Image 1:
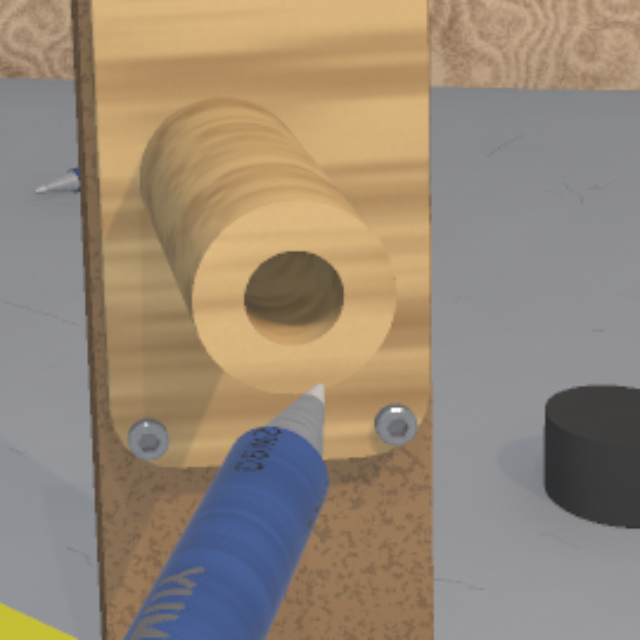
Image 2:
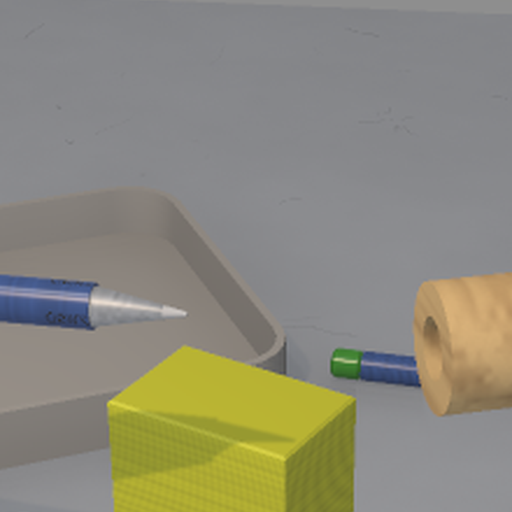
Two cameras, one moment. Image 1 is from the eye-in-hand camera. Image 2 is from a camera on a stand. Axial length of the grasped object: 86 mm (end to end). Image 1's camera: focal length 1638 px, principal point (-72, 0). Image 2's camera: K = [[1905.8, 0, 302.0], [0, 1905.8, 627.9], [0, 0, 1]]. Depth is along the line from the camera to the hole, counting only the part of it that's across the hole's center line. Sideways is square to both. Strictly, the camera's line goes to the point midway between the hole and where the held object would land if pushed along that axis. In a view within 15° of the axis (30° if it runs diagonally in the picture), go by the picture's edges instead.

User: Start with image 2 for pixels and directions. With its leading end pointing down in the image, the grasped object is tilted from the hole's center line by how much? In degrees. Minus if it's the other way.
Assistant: 11
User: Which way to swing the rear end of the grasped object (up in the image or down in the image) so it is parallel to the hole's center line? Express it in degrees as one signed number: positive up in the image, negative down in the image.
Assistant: -11
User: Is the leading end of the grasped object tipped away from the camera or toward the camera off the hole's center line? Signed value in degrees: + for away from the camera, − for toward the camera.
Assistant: -23
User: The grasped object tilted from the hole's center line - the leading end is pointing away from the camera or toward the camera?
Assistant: Toward
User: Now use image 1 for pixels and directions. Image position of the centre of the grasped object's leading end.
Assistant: (320, 387)
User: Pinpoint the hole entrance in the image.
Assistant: (294, 298)
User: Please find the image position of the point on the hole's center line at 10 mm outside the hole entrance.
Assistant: (314, 331)
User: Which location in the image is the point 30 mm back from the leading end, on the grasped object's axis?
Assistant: (235, 559)
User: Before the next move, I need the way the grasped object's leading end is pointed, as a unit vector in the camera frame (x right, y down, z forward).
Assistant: [0.42, -0.21, 0.88]
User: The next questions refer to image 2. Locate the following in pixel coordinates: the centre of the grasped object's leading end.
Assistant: (187, 314)
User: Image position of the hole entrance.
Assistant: (432, 349)
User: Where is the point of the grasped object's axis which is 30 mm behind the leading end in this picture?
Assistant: (21, 300)
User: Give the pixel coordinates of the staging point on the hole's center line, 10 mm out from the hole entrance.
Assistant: (378, 355)
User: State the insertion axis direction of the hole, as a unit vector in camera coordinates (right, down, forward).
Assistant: [0.97, -0.14, 0.19]
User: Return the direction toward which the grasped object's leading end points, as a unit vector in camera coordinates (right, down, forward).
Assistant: [0.98, 0.11, -0.16]
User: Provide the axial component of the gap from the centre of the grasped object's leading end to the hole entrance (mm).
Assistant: 42.6 mm
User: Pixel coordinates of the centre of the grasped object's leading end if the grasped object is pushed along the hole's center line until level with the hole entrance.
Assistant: (423, 288)
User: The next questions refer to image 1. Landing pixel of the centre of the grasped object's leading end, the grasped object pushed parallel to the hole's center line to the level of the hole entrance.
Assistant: (233, 233)
